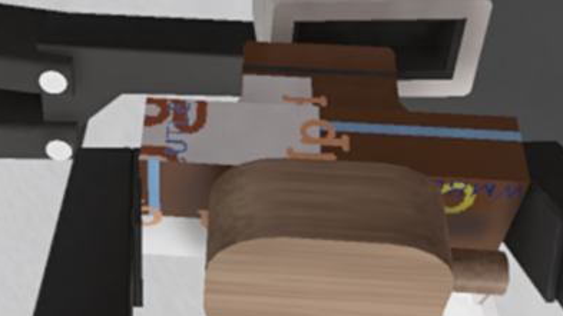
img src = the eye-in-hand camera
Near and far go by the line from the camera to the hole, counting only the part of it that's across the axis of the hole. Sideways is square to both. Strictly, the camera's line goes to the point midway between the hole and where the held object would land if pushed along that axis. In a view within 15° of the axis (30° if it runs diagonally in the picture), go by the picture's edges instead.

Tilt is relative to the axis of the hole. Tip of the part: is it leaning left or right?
Right.
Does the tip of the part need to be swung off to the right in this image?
No.
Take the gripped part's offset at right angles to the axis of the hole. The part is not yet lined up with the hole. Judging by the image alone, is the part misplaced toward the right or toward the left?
Toward the left
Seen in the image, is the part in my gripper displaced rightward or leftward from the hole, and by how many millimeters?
Leftward, 9 mm
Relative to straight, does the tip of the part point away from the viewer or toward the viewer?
toward
